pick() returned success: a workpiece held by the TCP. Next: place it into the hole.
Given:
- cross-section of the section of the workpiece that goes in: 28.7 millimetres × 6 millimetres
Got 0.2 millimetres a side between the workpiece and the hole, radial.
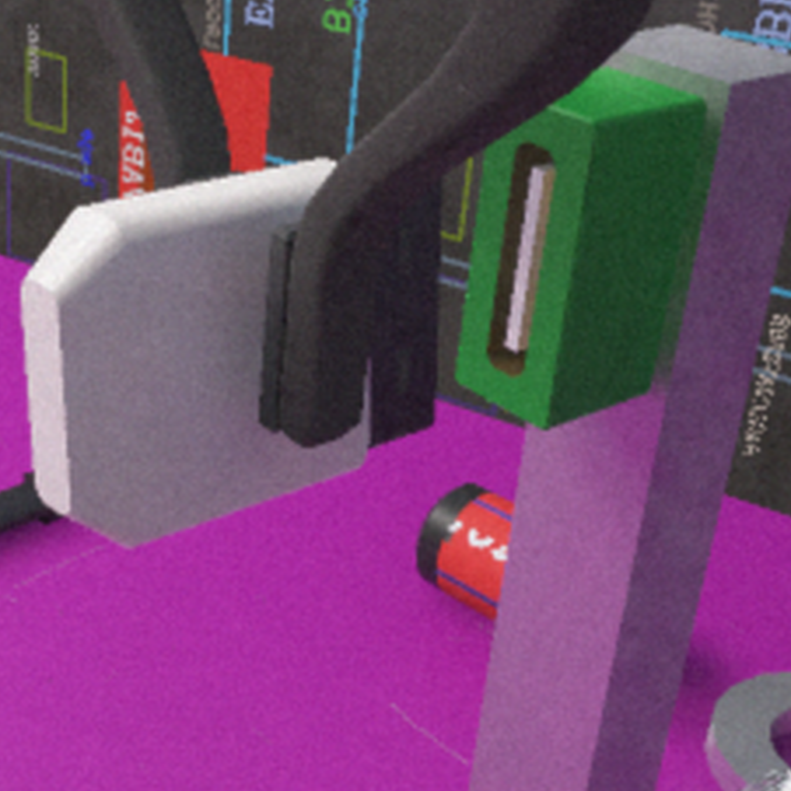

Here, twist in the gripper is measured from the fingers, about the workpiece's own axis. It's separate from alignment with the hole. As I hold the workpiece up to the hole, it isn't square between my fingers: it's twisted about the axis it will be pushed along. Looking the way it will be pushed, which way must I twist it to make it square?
Clockwise

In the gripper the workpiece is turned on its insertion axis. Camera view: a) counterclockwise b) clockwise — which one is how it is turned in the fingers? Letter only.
a

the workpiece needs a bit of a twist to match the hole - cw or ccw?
cw

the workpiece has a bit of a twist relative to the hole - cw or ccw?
ccw

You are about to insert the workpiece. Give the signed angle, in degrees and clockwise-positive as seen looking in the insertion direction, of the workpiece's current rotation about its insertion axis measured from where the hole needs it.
-7°

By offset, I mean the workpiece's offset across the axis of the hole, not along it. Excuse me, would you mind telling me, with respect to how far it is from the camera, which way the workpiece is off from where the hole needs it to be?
Too near the camera

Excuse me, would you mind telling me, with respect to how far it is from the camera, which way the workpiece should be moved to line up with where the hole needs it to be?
Farther from the camera
